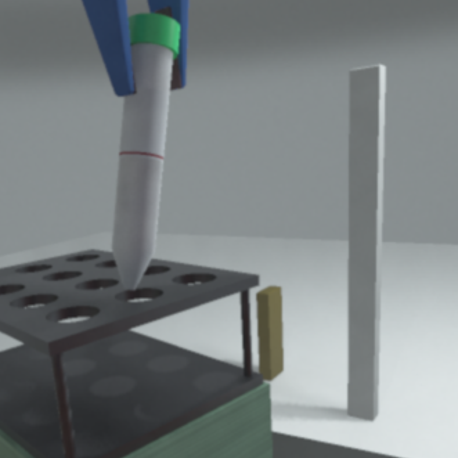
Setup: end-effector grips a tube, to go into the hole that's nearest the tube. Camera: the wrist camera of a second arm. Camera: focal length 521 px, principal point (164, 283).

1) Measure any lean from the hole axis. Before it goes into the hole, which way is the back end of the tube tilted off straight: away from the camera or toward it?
The back end is tilted 9° away from the camera.

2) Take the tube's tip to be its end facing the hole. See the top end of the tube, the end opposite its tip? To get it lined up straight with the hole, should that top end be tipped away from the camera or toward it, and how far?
Toward the camera, 9 degrees.

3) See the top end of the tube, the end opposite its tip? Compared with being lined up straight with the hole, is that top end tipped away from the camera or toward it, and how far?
Away from the camera, 9 degrees.

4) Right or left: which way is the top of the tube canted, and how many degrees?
Right, 11 degrees

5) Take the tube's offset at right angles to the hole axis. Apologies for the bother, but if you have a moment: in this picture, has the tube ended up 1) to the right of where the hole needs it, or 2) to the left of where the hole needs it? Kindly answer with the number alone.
2
